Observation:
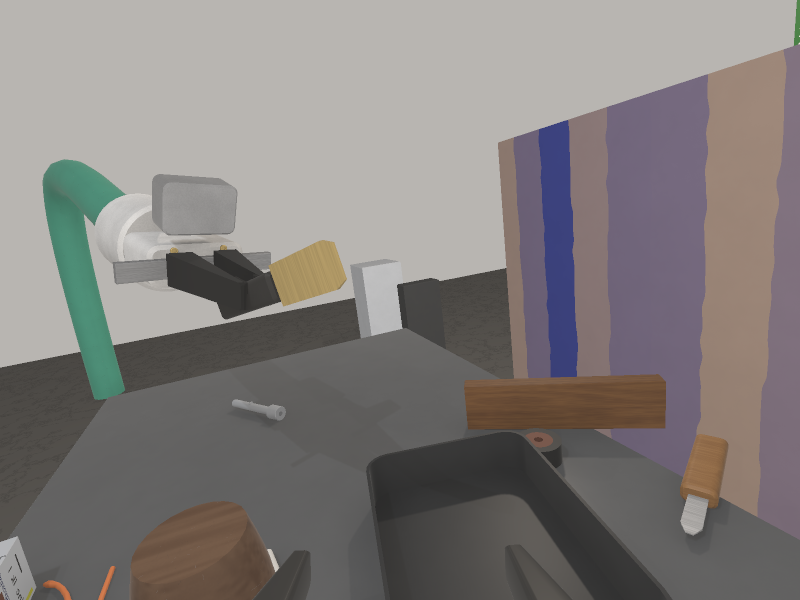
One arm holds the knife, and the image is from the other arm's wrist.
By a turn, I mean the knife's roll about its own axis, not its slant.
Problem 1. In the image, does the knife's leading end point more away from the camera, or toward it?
Toward
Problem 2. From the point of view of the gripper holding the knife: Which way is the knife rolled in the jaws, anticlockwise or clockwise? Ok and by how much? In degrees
Clockwise, 8°
